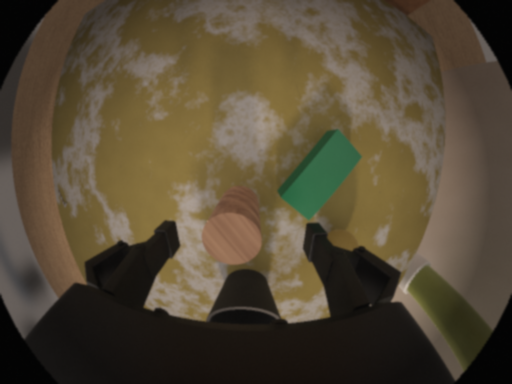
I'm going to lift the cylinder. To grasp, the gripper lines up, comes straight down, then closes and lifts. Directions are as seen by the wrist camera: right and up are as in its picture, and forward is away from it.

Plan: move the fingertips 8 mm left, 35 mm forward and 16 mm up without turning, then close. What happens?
It's held firmly, and lifts cleanly.
